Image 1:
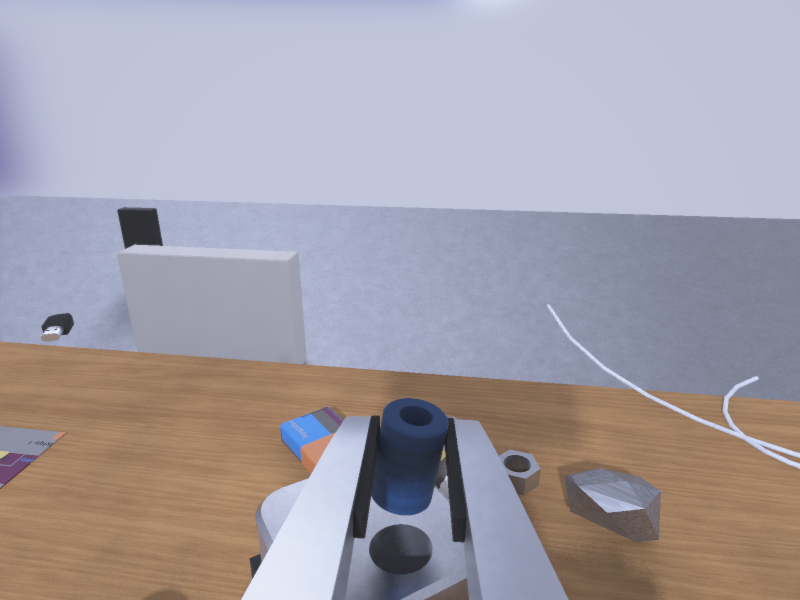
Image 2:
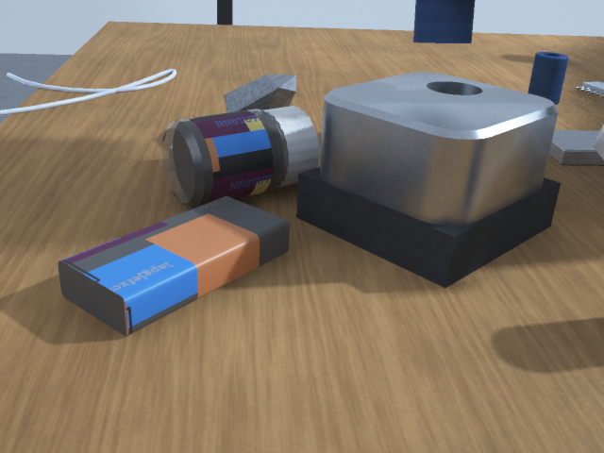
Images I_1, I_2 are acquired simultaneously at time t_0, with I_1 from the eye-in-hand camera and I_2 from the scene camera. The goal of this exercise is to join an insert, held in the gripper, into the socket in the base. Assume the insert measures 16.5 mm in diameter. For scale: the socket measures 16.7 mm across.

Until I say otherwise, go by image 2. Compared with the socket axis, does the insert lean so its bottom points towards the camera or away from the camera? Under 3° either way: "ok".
towards
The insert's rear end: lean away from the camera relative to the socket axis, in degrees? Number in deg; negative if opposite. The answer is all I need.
8.5
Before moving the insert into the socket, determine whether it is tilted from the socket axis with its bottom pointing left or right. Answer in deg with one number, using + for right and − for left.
3.8
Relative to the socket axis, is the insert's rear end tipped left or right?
left
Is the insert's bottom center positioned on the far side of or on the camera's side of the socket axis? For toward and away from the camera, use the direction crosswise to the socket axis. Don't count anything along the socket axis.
camera's side
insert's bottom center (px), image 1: (400, 492)
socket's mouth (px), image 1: (400, 548)
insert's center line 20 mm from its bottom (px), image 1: (413, 429)
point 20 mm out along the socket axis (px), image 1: (400, 486)
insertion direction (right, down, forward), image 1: [0.00, 0.93, 0.37]
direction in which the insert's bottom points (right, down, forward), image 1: [-0.16, 0.91, 0.38]
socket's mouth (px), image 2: (454, 88)
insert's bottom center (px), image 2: (442, 42)
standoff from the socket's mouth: 13.2 mm
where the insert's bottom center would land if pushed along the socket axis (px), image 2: (435, 88)
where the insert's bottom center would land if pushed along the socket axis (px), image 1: (401, 530)
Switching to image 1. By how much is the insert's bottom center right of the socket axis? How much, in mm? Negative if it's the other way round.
0.1
